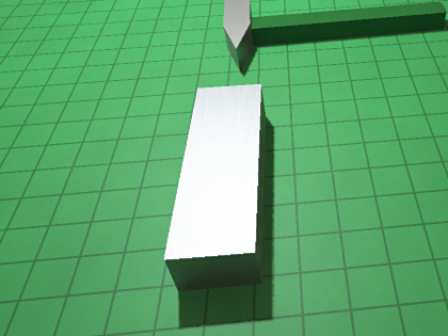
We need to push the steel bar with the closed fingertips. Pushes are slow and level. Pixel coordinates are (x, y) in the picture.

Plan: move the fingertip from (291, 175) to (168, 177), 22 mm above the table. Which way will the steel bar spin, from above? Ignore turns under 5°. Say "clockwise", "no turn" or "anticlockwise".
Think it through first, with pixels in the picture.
In the picture, it goes mostly left.
The center of mass is at (225, 173). Projected to the push's height, it's at (223, 165).
The push's line passes below the center of mass.
Pushing left, below the center of mass, turns it clockwise.
Answer: clockwise
